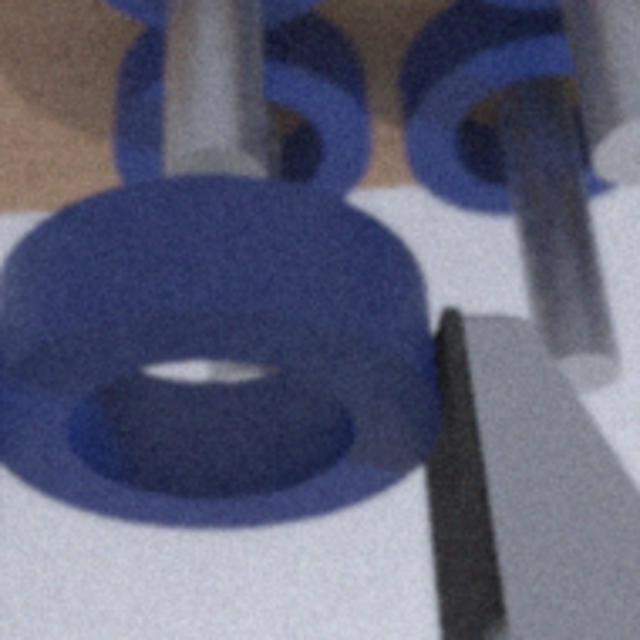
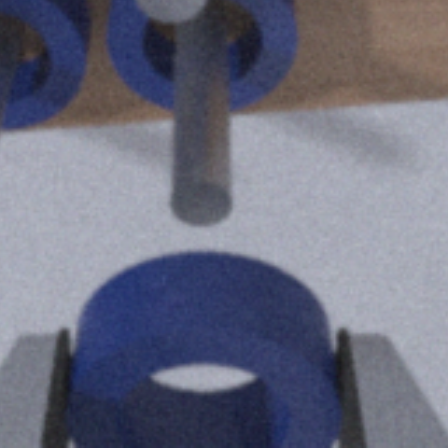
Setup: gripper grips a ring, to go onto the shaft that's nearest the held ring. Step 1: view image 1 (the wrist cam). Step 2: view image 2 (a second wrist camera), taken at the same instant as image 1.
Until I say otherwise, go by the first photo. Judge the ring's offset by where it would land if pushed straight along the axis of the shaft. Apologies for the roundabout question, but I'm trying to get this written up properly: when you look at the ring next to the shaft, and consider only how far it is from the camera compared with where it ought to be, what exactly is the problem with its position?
It's too close to the camera
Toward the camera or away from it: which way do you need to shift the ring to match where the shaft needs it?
Away
